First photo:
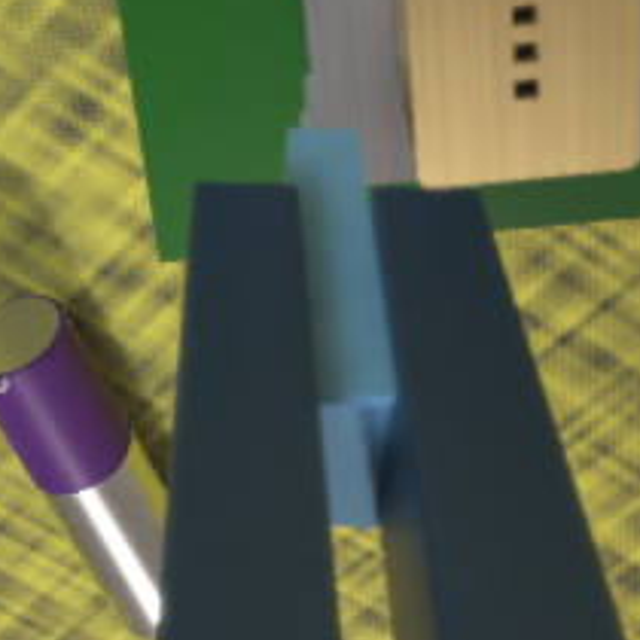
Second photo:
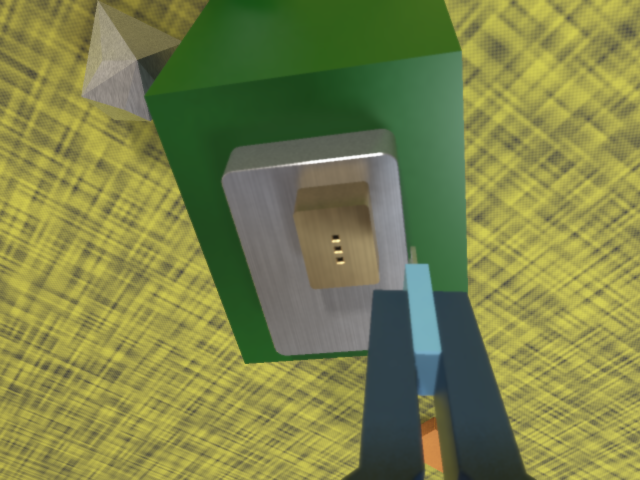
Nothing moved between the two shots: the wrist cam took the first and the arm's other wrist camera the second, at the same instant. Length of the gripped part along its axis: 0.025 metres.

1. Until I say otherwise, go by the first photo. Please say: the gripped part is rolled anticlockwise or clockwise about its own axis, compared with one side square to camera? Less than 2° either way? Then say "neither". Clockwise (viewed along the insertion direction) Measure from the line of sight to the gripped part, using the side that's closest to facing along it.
clockwise

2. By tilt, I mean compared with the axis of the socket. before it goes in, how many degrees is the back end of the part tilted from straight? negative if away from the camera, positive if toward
-3°

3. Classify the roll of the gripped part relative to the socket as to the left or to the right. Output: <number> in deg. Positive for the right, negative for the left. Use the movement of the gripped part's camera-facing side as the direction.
9

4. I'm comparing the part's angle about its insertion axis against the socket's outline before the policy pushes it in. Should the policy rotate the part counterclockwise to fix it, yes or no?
Yes.

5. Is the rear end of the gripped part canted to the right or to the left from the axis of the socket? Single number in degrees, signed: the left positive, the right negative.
1

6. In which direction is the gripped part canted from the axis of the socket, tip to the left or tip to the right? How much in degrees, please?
right, 1°
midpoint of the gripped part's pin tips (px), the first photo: [307, 116]
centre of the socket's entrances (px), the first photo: [525, 53]
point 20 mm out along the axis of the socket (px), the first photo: [600, 283]
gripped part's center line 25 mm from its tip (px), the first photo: [346, 463]
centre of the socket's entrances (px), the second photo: [337, 249]
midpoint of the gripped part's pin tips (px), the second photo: [411, 260]
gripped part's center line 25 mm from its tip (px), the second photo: [424, 374]
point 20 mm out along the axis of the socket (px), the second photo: [333, 333]
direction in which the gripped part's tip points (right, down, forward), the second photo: [0.06, -0.58, 0.81]
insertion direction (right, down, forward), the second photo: [0.06, -0.62, 0.78]
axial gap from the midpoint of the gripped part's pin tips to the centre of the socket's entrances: 4.4 mm
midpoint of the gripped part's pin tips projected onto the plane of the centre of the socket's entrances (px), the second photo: [410, 244]
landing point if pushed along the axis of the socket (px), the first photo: [301, 72]
